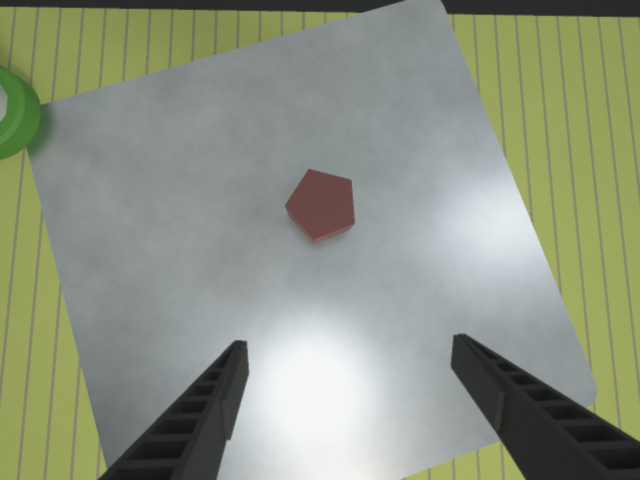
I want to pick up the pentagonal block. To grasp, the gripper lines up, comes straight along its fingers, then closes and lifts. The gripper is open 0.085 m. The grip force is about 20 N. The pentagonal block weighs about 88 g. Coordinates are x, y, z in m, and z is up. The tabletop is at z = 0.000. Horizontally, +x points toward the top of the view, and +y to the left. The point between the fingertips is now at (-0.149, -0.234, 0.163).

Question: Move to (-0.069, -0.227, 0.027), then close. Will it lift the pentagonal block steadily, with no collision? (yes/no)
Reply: yes
